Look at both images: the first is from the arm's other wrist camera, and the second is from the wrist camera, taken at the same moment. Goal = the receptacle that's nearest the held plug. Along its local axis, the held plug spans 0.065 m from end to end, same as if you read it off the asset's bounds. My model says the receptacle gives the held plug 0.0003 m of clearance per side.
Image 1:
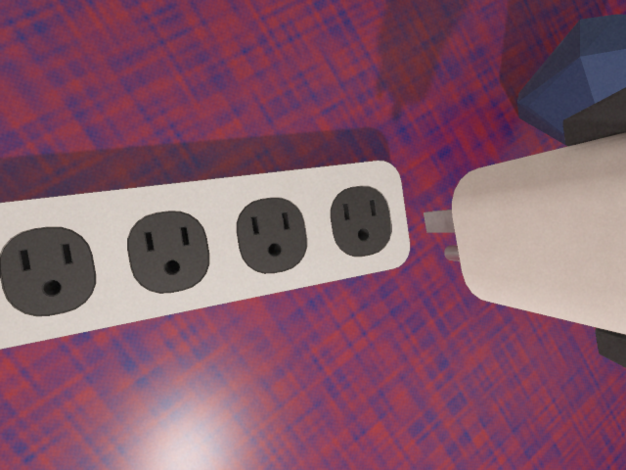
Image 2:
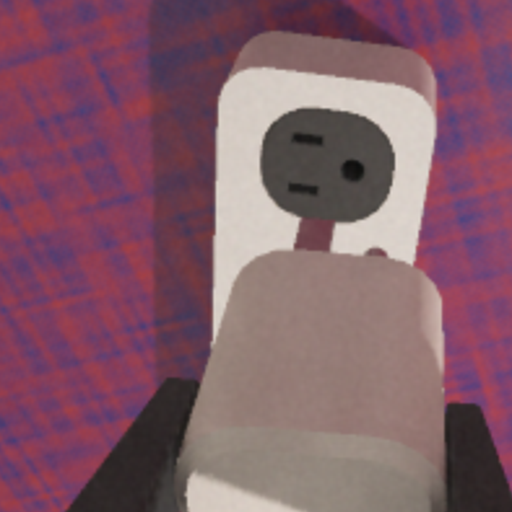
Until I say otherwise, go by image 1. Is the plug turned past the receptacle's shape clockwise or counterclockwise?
counterclockwise
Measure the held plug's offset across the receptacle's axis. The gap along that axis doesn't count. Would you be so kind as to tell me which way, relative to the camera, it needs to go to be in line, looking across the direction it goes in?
Toward the camera
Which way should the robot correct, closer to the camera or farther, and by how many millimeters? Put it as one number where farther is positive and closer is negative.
-7.5 mm
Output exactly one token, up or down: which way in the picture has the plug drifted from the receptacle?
down
